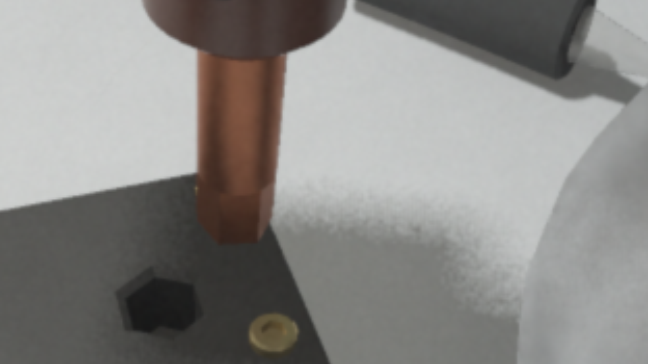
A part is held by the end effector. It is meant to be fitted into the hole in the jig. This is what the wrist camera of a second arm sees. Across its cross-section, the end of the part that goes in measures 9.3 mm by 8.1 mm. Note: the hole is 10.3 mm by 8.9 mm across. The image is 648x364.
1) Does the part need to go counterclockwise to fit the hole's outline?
No

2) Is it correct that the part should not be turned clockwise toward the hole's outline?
No

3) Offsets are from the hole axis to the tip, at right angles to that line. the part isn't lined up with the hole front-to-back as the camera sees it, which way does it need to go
forward, toward the camera

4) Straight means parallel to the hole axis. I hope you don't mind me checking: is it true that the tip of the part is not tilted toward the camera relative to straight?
Yes

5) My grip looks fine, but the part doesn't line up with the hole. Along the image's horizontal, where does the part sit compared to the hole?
To the right of it.
